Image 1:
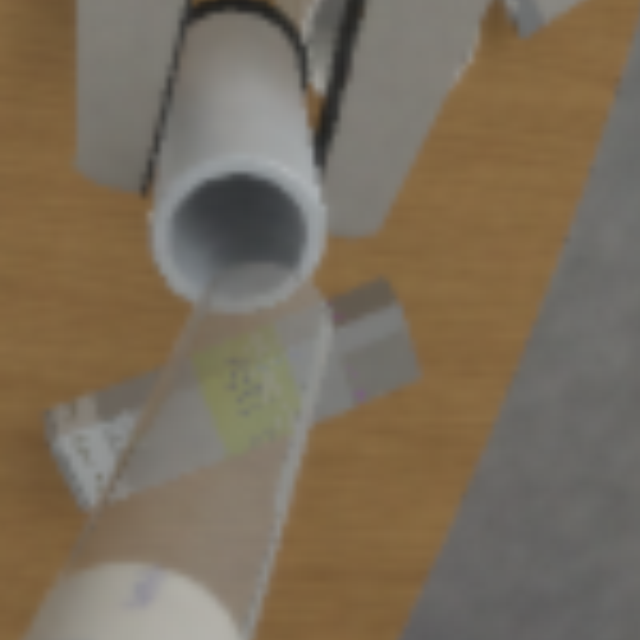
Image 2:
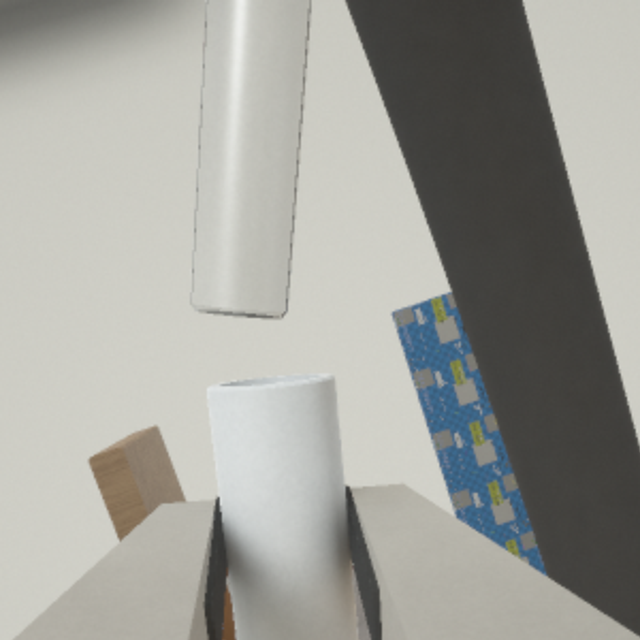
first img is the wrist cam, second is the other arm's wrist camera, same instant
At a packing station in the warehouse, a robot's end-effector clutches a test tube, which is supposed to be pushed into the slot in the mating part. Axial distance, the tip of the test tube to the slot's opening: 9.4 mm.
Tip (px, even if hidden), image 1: (262, 324)
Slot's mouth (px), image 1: (237, 237)
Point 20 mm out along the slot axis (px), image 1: (239, 332)
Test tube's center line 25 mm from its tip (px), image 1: (219, 442)
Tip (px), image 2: (238, 314)
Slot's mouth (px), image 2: (270, 380)
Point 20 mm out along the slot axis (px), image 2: (254, 231)
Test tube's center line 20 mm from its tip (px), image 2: (248, 164)
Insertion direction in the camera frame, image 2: [0.09, 0.97, 0.21]
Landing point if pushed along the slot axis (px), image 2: (245, 380)
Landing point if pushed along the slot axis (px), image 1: (260, 280)
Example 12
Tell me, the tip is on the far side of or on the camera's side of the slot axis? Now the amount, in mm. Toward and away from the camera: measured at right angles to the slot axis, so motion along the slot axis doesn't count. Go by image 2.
4.3 mm to the far side
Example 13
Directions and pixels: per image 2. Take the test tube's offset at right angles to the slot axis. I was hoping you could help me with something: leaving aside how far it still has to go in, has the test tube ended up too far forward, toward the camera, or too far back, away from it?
back
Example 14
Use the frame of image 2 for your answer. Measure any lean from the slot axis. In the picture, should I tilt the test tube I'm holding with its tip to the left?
No
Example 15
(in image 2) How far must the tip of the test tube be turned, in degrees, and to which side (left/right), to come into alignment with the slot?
10 degrees, right
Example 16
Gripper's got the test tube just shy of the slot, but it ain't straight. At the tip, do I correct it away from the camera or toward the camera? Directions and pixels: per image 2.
Toward
